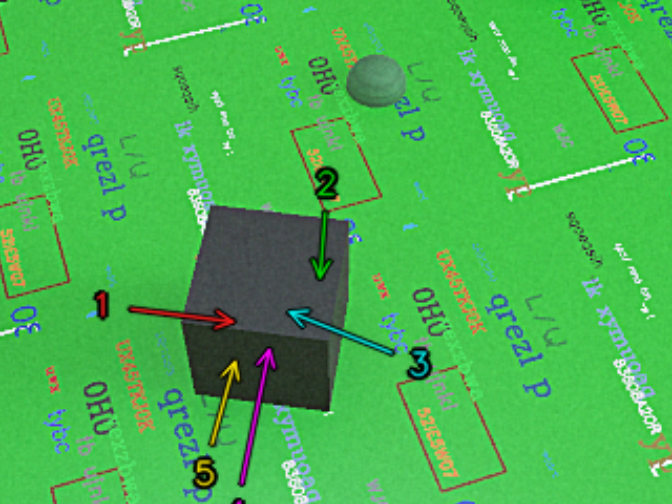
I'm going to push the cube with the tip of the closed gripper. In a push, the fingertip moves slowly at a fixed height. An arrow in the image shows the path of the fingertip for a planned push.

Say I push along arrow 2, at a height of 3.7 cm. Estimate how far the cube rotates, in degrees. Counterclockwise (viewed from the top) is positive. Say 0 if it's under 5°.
-15
